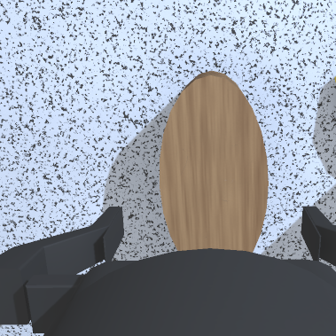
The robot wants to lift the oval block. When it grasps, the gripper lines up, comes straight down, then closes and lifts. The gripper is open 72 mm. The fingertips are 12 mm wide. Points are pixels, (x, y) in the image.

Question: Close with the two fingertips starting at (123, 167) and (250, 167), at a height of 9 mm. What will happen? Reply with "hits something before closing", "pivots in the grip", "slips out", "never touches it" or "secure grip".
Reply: hits something before closing
